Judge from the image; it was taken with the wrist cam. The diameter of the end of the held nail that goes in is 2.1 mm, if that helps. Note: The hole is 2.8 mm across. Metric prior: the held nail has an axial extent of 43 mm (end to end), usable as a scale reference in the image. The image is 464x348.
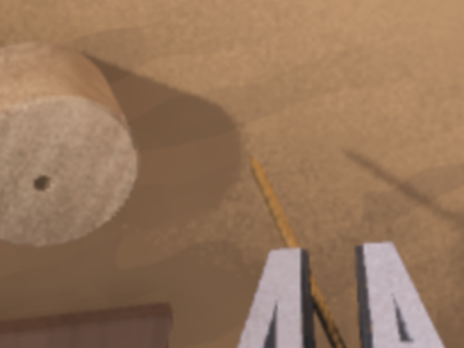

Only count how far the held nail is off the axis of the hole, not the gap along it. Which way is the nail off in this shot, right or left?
It's off to the right.
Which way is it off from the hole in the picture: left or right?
Right
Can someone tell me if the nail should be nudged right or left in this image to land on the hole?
It should be nudged left.
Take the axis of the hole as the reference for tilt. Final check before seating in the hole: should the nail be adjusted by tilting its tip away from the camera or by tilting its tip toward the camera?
It should be adjusted by tilting its tip 20° away from the camera.
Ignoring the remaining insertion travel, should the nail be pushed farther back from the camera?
No.
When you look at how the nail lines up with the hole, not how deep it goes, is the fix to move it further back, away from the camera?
No
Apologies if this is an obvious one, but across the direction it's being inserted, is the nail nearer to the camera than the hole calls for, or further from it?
further
